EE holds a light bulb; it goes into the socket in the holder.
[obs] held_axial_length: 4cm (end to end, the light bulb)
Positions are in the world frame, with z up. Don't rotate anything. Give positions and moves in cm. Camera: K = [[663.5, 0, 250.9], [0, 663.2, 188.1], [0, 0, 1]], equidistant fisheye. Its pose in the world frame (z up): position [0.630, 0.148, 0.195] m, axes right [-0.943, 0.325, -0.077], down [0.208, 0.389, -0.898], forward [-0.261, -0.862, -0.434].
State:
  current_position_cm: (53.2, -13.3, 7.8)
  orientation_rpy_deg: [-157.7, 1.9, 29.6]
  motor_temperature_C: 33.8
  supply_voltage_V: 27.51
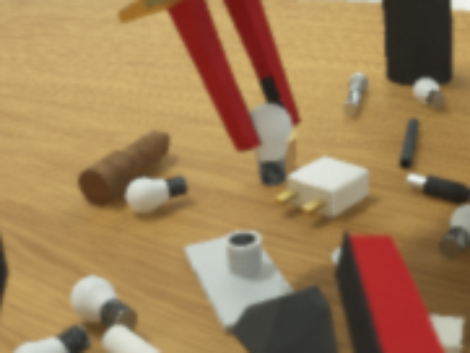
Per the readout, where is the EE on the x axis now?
53.2
